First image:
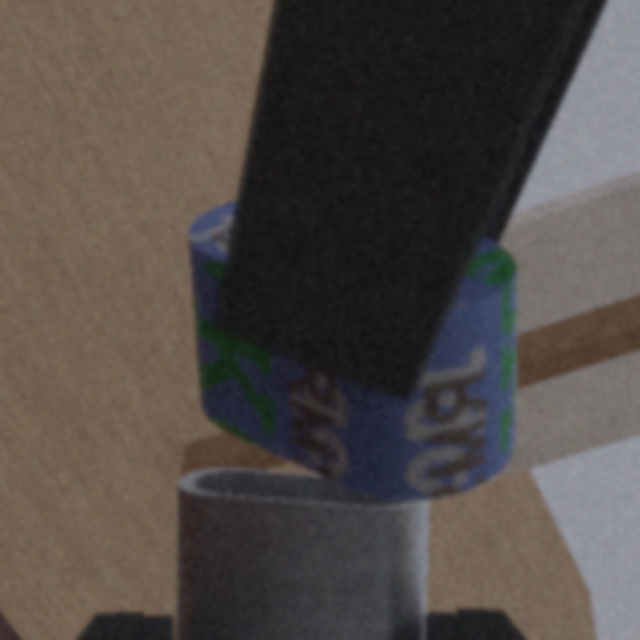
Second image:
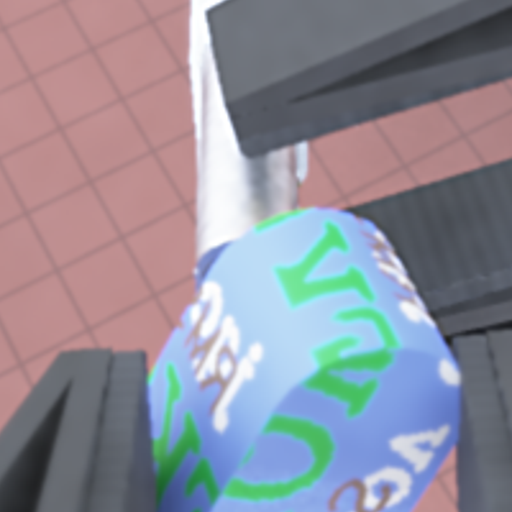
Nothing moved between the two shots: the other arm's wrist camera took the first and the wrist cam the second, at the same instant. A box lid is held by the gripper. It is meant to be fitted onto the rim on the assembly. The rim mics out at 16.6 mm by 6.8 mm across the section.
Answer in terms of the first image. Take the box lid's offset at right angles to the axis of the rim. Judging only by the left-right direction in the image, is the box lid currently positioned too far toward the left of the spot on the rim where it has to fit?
No

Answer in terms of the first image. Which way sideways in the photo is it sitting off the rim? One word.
right

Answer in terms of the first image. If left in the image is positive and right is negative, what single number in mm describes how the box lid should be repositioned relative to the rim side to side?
+3 mm

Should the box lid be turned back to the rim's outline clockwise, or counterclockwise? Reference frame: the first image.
counterclockwise

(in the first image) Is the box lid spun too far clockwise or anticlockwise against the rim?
clockwise

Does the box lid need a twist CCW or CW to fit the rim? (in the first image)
It needs a 31° twist CCW.

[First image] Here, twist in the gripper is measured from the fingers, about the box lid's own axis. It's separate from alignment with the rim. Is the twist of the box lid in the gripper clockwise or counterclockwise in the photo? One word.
clockwise

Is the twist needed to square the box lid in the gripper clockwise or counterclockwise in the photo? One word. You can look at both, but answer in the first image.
counterclockwise

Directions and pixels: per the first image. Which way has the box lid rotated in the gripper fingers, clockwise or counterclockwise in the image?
Clockwise

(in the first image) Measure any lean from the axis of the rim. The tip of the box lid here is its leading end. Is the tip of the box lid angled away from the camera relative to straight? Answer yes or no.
yes

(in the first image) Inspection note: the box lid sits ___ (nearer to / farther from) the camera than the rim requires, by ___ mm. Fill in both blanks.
Nearer to, 1 mm

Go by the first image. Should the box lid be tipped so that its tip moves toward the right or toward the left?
Its tip should move toward the left.

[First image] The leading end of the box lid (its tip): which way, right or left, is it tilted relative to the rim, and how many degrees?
Right, 3°
